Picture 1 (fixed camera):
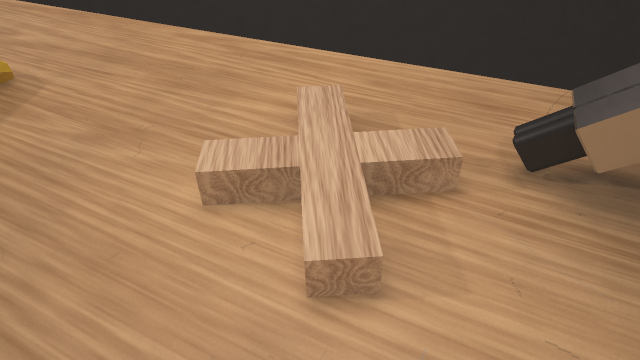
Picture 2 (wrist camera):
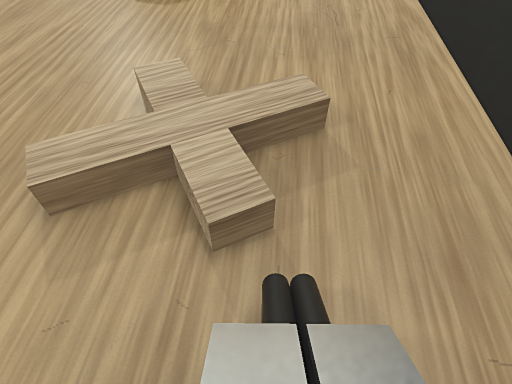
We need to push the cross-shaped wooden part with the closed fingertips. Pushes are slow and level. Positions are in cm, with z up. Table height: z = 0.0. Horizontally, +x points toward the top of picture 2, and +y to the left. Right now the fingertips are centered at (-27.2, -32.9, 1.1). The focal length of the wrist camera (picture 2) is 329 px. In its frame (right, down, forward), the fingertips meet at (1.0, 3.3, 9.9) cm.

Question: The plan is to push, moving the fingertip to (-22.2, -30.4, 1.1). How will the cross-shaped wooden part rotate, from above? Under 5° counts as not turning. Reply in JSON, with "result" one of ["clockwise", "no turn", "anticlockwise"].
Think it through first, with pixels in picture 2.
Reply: The push goes from (288, 301) to (217, 179).
In picture 2, it goes mostly up.
The center of mass is at (192, 135).
The push's line passes through the center of mass.
Pushing up, through the center of mass, slides it with almost no turn.
Answer: {"result": "no turn"}

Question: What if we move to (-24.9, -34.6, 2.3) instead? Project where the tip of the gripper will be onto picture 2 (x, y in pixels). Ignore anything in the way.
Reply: (338, 216)
